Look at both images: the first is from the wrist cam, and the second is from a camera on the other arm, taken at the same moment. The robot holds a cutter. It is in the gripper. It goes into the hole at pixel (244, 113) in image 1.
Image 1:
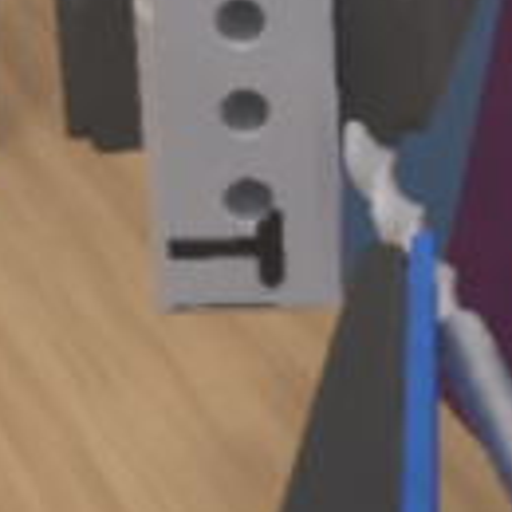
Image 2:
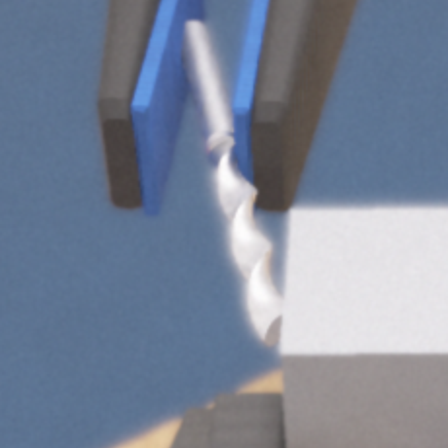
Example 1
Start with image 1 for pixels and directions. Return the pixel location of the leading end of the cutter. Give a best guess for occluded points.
(360, 139)
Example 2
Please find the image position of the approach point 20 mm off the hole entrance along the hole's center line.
(232, 243)
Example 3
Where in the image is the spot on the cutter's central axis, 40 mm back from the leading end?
(505, 427)
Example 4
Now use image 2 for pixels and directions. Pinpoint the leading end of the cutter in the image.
(276, 330)
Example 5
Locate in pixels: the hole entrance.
(382, 339)
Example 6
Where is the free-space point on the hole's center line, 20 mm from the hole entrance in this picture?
(382, 198)
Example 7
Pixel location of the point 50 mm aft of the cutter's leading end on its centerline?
(193, 42)
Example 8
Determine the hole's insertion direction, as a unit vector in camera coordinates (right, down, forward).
[0.00, 0.66, -0.75]
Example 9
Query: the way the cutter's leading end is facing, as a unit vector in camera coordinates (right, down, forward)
[0.22, 0.64, -0.74]
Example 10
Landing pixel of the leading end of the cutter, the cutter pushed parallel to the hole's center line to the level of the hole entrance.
(274, 351)
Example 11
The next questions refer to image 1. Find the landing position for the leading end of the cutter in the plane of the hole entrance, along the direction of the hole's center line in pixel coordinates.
(360, 123)
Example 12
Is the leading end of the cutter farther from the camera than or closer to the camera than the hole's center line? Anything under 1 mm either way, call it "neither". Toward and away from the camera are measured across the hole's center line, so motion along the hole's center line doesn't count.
neither
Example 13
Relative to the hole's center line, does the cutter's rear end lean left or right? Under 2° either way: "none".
Right
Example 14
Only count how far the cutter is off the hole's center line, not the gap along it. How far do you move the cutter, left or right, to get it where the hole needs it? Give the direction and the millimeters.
9 mm left
